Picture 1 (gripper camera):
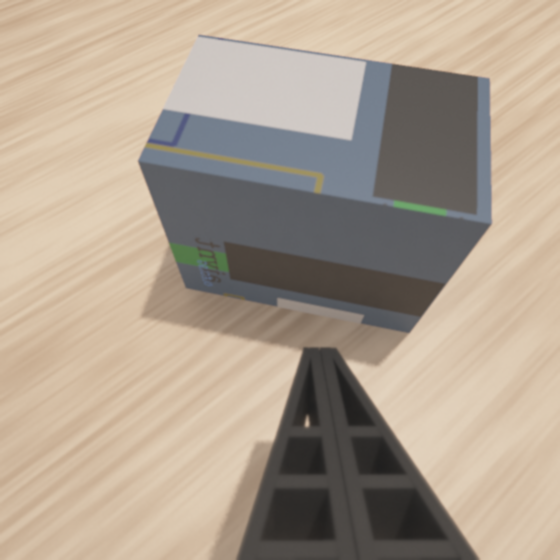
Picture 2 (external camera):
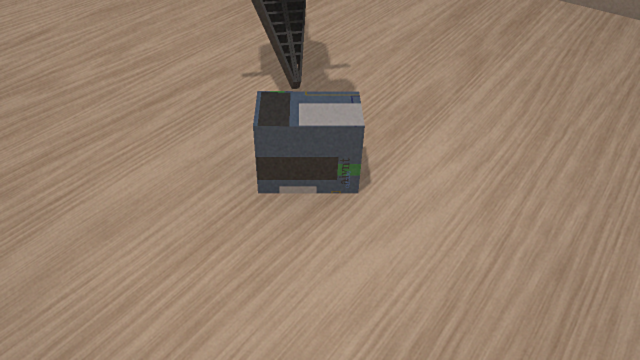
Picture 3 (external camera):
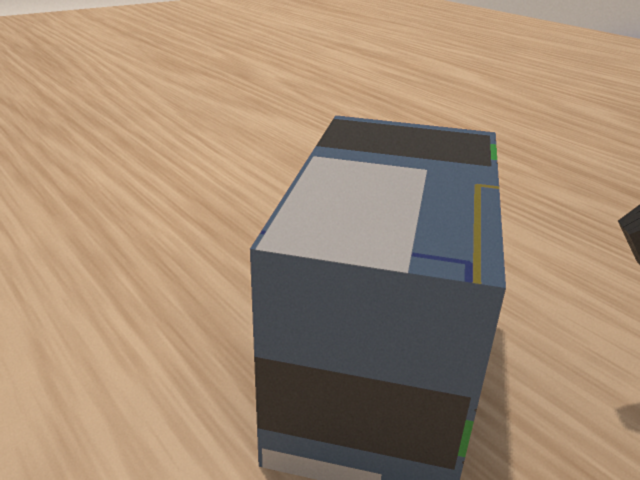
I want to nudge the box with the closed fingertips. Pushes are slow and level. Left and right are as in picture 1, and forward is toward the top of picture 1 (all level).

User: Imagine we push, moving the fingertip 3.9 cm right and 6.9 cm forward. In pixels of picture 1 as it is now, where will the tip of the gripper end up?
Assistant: (438, 146)

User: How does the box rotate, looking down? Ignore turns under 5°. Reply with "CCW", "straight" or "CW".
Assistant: CCW
